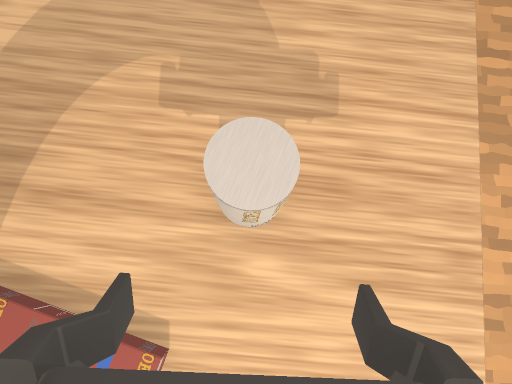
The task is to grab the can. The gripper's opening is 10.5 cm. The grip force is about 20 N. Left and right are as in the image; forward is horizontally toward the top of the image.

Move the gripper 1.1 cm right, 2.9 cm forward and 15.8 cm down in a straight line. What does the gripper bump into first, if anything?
Nothing
